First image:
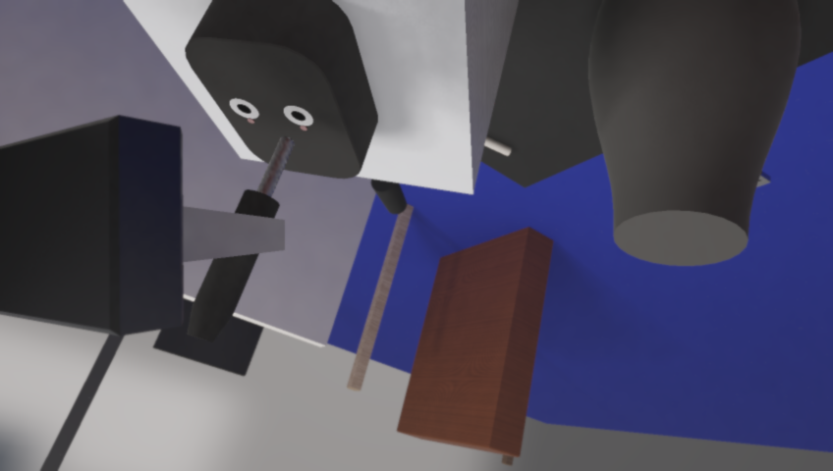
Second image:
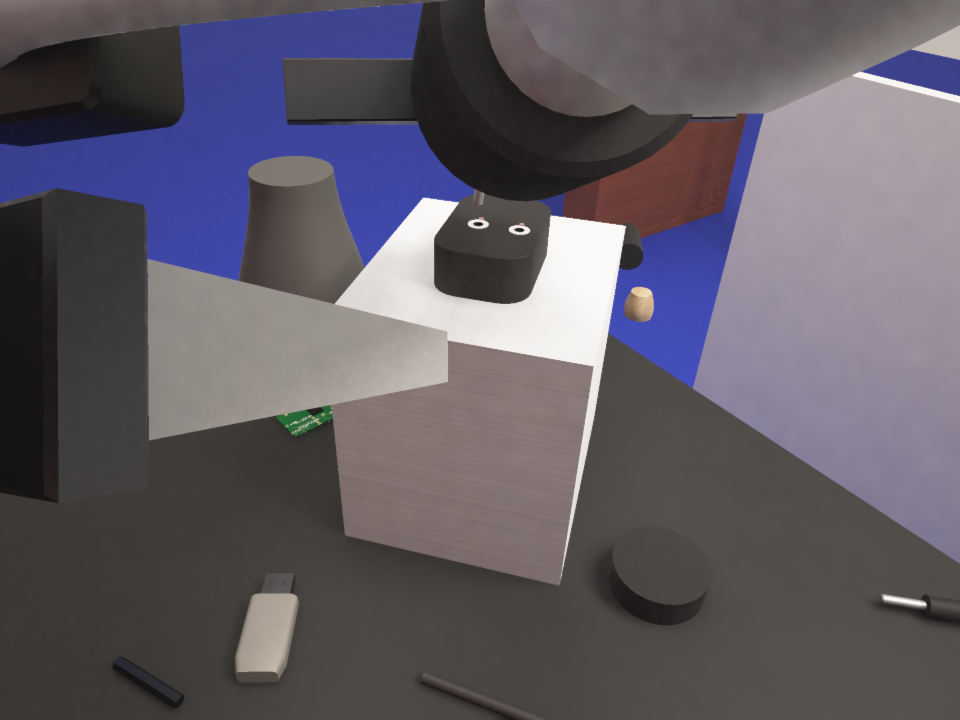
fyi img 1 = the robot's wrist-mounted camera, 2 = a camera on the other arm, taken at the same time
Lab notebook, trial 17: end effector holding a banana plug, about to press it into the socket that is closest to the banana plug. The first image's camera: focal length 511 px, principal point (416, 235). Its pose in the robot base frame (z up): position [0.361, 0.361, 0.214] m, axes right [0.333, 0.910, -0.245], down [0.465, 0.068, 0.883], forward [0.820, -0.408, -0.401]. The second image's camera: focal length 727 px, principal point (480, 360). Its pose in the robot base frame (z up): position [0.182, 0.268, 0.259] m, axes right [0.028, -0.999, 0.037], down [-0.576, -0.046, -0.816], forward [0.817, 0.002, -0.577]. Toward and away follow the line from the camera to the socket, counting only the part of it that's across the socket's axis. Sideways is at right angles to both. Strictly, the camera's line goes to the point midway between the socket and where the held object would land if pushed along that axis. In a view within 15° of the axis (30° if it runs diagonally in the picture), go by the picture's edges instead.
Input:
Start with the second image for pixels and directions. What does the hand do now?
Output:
Swing the banana plug's back end 4.6 degrees left and 3.6 degrees closer to the camera, pivoting on its tip. Move the banana plug 1 mm right and 1 mm farther from the camera. Then push it straight in.
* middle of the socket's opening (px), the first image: (298, 115)
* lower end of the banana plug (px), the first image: (288, 139)
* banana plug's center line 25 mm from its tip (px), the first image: (251, 222)
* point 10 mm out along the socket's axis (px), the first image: (285, 145)
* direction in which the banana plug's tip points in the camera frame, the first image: [0.29, -0.90, 0.31]
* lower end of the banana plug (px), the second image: (477, 204)
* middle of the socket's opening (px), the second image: (478, 224)
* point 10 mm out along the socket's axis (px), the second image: (479, 200)
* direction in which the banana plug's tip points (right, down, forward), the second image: [-0.12, 0.85, 0.52]
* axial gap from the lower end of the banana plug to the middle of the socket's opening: 8 mm
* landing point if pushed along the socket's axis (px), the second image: (476, 224)
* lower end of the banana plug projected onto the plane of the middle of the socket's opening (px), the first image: (299, 114)

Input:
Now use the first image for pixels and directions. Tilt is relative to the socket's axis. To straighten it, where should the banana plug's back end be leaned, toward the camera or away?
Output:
It should be leaned toward the camera.

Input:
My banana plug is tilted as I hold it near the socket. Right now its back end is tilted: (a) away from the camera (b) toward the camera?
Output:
a
